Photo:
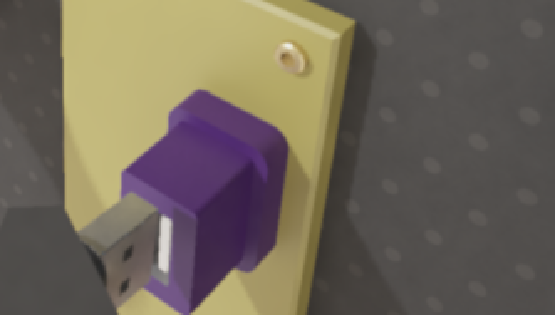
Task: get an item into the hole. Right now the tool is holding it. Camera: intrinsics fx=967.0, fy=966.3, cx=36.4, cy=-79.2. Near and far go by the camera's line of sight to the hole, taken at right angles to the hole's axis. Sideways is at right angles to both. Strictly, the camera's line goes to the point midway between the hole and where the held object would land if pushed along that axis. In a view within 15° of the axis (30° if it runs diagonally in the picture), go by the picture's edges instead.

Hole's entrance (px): (155, 245)
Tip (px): (141, 236)
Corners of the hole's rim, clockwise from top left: (141, 202), (172, 221), (168, 287), (139, 267)
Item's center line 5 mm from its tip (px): (115, 257)
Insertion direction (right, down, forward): [0.69, -0.38, 0.62]
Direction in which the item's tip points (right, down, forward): [0.69, -0.29, 0.66]
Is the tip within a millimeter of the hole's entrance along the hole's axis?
No
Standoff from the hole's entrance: 5.1 mm
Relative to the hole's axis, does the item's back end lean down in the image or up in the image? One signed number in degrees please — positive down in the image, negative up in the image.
-3
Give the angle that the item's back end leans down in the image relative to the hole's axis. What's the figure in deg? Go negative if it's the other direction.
-3
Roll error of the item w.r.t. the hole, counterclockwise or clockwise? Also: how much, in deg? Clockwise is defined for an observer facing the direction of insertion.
0 degrees
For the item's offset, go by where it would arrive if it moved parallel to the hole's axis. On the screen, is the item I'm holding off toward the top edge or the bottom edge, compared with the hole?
top
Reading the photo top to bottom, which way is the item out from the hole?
Toward the top
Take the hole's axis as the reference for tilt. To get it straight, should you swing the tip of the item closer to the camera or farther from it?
closer
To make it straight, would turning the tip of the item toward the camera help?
Yes
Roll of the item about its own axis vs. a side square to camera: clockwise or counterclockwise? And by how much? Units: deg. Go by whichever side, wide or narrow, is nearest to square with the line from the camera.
Counterclockwise, 31 degrees
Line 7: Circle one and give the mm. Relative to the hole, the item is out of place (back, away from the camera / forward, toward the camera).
Forward, toward the camera, 6.7 mm
